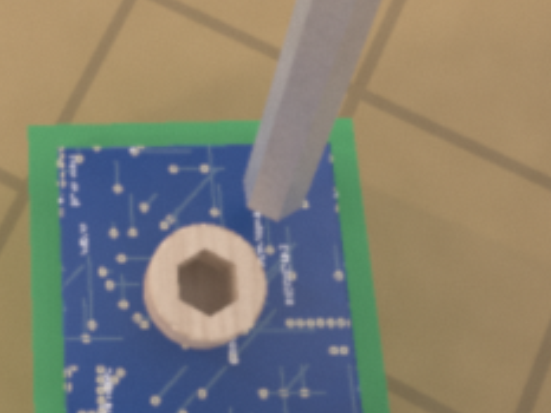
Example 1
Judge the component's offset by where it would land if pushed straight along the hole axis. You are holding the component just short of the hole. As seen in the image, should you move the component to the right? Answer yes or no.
No
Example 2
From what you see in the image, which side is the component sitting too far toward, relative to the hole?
The right
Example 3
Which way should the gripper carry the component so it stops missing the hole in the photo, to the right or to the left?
It should carry it to the left.
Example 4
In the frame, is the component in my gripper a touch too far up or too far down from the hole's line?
up
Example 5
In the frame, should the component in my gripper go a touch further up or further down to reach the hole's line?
down
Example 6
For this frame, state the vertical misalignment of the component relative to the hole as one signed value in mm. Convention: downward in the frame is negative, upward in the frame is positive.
+11 mm
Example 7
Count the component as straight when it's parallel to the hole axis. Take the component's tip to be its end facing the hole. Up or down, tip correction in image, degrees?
Up 17°
